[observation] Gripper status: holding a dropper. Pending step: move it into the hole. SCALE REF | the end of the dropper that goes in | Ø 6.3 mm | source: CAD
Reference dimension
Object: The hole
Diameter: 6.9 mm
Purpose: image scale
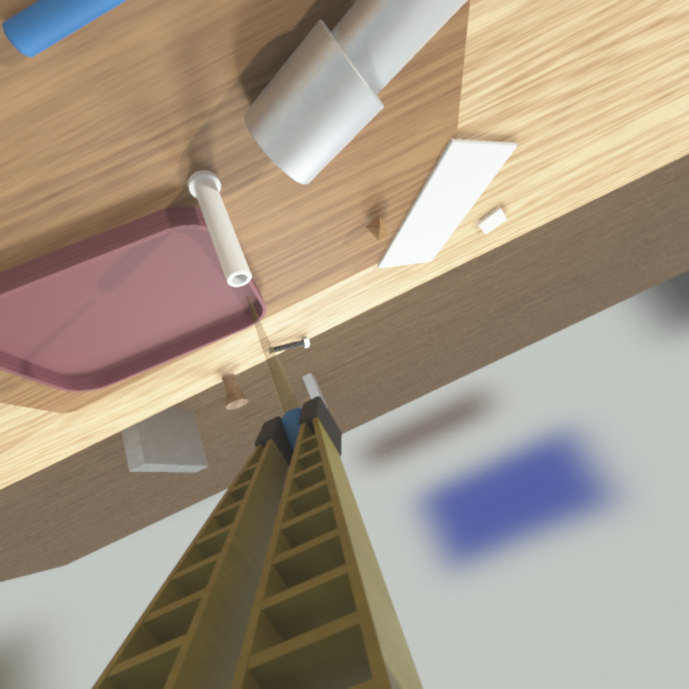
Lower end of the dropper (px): (247, 296)
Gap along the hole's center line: 9 mm
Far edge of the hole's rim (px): (241, 284)
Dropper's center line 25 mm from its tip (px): (266, 345)
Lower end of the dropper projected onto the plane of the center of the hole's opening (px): (240, 279)
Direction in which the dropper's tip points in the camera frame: [-0.40, -0.80, 0.44]
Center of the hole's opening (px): (239, 279)
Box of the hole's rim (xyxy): [231, 273, 247, 284]
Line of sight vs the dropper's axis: 52°
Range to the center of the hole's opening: 16.7 cm
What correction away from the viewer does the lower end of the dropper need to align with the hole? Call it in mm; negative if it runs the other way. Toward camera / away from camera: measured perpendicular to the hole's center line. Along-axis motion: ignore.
0
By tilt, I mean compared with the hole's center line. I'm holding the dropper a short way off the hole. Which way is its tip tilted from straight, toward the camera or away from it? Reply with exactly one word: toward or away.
away
